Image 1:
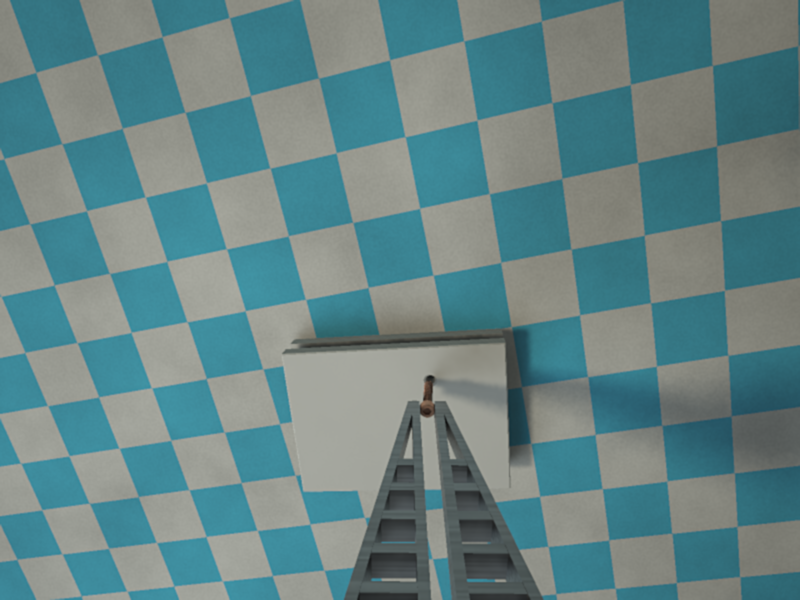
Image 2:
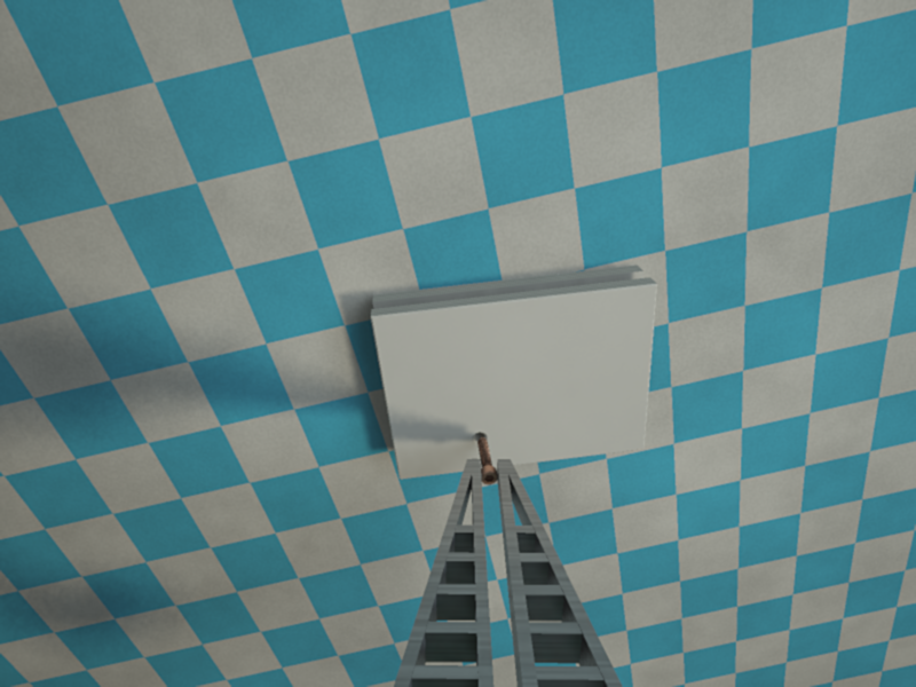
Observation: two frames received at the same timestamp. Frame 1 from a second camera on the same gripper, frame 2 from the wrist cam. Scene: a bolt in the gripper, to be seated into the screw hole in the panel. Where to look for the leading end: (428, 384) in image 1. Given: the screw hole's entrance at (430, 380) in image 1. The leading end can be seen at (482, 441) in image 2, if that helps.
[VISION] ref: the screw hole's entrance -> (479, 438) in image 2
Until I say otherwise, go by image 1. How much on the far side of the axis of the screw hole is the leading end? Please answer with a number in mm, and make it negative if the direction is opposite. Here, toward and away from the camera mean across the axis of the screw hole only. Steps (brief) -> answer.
Image 1: leading end at (428, 384), screw hole at (430, 380)
Image 2: leading end at (482, 441), screw hole at (479, 438)
Let g be the gap along the axis, d the offset away from image 1's camera, and s the offset to the right in image 1
s ≈ -0.5 mm
In image 1 it looks 1.5 mm out along the axis: 0.42 g + 0.91 d = 1.5
In image 2 it looks 1.2 mm out along the axis: 0.61 g - 0.77 d - 0.18 s = 1.2
Solving: g = 2.5 mm, d = 0.5 mm
So: 0.5
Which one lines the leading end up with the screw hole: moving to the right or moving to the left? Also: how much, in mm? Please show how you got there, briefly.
Leading end at (428, 384), screw hole at (430, 380)
Gap along the axis ≈ 2.5 mm
Pushed straight in, it lands at (428, 381)
Its miss has a component of 1.5 px to the left
Scale that way ≈ 2.96 px/mm
Offset = 1.5 / 2.96 = 0.5 mm
So: 0.5 mm right
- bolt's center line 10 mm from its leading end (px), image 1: (427, 399)
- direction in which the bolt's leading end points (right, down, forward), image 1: [0.08, -0.31, 0.95]
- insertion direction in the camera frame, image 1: [0.09, -0.27, 0.96]
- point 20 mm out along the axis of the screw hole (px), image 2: (488, 483)
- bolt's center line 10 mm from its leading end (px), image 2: (486, 462)
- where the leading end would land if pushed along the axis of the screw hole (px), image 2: (481, 436)
